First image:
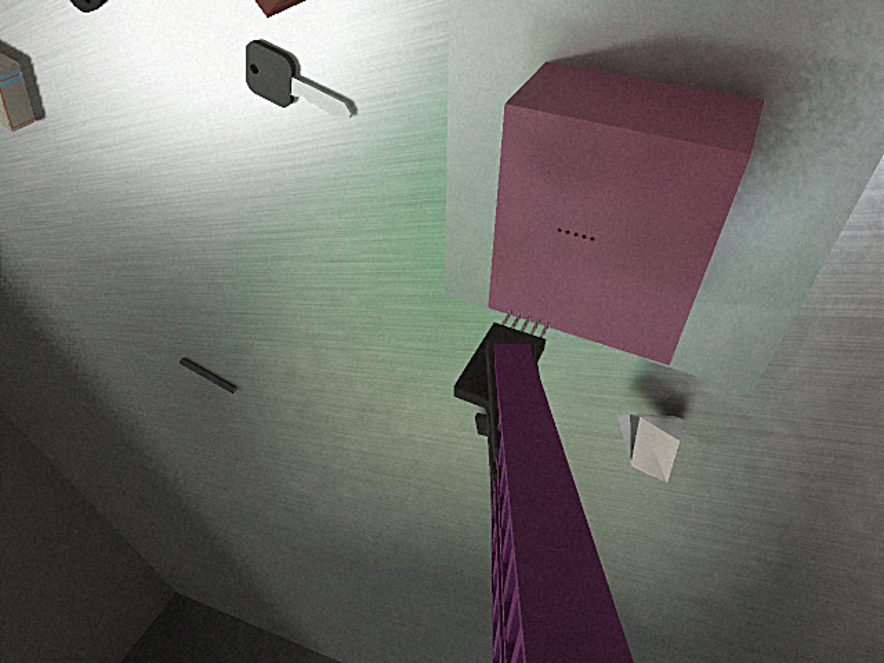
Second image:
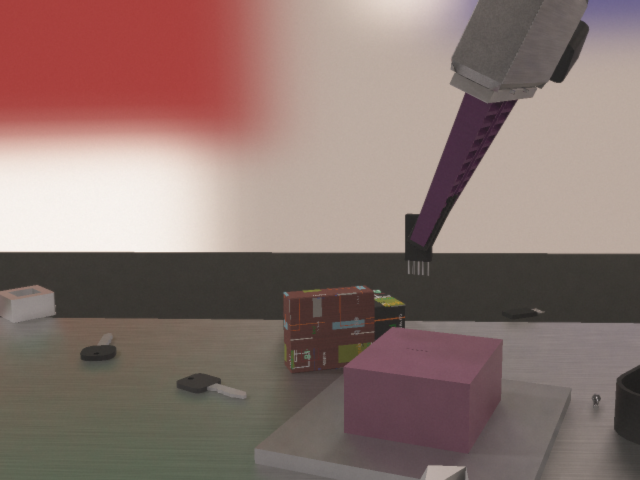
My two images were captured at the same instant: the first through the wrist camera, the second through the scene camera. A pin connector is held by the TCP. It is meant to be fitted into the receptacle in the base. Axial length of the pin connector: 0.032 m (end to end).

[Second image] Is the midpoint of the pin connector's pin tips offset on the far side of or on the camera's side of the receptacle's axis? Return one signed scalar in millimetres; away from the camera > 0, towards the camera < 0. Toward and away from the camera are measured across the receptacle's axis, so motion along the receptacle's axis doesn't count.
0.0

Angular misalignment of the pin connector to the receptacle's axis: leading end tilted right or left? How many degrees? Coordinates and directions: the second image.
0°

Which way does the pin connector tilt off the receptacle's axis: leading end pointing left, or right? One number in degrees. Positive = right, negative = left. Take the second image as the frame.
0

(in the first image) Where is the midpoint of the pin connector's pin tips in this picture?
(529, 317)

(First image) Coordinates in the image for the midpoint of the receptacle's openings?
(575, 234)

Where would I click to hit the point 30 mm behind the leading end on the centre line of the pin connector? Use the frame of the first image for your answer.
(483, 397)

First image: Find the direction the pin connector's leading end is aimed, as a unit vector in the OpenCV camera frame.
[0.44, -0.62, 0.65]

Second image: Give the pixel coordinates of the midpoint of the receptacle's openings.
(417, 349)

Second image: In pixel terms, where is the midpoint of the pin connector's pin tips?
(418, 274)

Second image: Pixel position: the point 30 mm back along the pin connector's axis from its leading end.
(418, 217)

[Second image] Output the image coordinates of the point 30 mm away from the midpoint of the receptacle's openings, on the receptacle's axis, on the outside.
(417, 294)

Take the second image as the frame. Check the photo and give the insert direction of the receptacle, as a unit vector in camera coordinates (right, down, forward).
[0.01, 0.98, 0.19]

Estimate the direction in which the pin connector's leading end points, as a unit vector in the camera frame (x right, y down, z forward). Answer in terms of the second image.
[0.02, 0.98, 0.19]

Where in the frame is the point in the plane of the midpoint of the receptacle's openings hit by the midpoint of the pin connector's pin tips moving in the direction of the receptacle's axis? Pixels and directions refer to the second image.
(417, 349)

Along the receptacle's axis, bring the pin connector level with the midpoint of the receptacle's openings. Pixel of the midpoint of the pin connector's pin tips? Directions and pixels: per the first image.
(576, 234)
